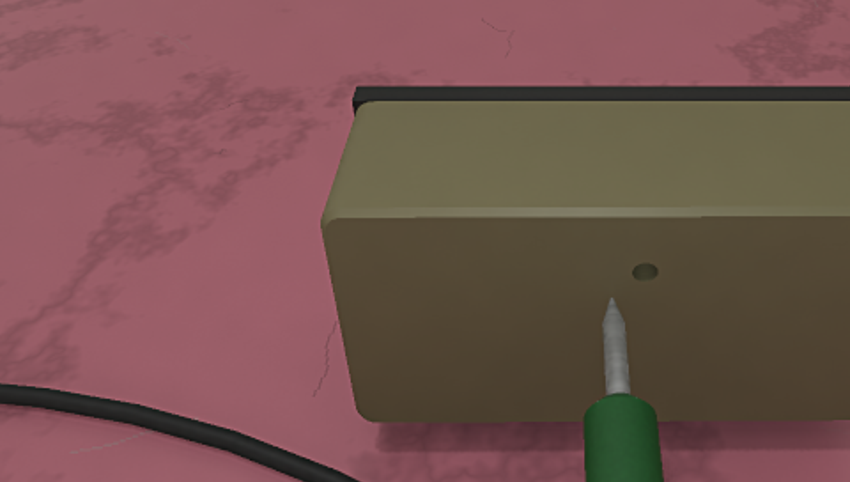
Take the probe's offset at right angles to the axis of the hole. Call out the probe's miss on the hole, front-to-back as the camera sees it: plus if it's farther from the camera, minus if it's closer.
+5.0 mm

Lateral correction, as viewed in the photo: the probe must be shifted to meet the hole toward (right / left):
Right
